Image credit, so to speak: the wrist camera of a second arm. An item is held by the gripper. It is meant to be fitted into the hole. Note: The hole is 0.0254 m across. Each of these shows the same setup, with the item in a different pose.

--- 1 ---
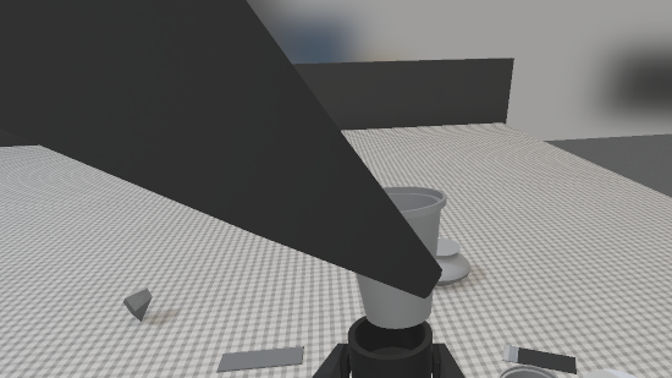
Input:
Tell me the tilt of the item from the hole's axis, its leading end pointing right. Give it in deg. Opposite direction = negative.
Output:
+2

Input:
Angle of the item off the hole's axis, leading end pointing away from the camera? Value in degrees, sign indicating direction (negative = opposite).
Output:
-3

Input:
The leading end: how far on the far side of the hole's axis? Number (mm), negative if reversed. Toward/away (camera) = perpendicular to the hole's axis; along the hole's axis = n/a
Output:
+3
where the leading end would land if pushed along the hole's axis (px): [398, 327]

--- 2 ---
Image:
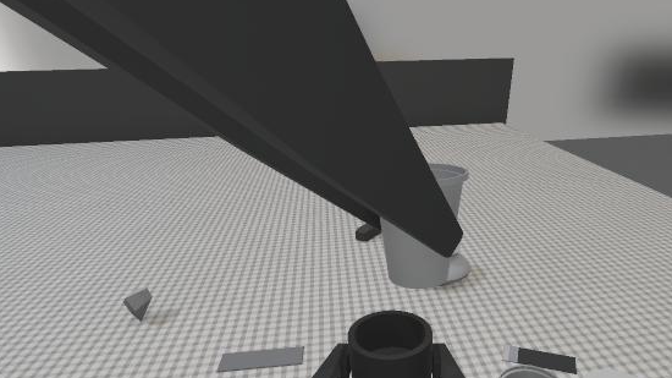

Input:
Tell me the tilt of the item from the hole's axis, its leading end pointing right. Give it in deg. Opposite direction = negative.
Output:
0

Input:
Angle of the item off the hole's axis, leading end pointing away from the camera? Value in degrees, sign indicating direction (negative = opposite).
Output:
-2

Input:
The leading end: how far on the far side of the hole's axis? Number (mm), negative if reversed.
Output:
+23
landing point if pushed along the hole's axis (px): [418, 299]
